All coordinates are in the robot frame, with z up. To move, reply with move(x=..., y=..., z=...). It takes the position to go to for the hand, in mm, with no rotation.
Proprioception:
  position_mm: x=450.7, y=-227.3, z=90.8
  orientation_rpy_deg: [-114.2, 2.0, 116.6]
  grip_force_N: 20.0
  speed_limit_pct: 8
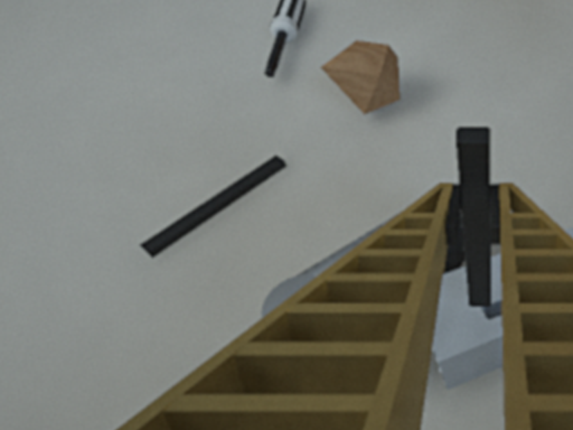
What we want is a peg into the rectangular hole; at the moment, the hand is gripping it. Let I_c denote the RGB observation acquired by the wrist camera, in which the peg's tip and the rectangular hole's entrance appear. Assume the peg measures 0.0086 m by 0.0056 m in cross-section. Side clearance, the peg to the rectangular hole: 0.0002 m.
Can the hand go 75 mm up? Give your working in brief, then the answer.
Now at x=450.7, y=-227.3, z=90.8
Move by x=0.0, y=0.0, z=75.0
x: 450.7 + 0.0 = 450.7
y: -227.3 + 0.0 = -227.3
z: 90.8 + 75.0 = 165.8
=> move(x=450.7, y=-227.3, z=165.8)
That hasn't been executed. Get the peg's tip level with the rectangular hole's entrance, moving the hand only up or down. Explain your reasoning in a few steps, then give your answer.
Now at x=450.7, y=-227.3, z=90.8
Move by x=0.0, y=0.0, z=-8.1
x: 450.7 + 0.0 = 450.7
y: -227.3 + 0.0 = -227.3
z: 90.8 - 8.1 = 82.7
=> move(x=450.7, y=-227.3, z=82.7)
